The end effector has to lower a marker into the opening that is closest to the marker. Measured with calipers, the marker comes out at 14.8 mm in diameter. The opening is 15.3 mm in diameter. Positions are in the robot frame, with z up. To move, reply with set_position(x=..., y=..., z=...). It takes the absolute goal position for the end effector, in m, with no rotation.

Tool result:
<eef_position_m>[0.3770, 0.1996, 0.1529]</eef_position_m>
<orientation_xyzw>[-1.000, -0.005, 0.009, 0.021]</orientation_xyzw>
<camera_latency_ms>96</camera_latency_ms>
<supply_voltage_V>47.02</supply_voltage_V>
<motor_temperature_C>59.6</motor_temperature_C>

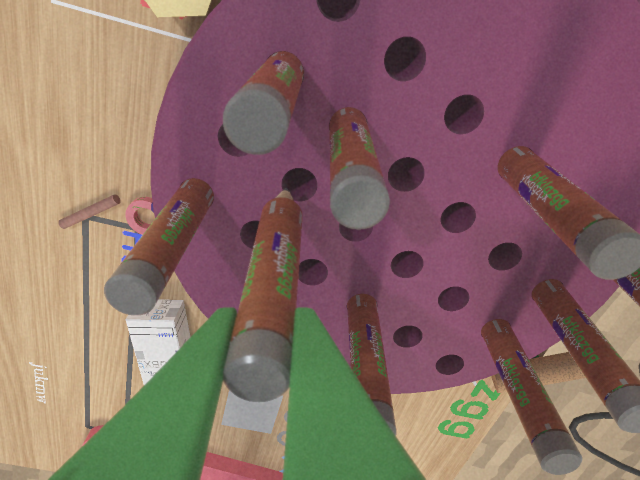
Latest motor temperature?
59.6 C
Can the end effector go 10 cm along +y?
set_position(x=0.3770, y=0.2996, z=0.1529)
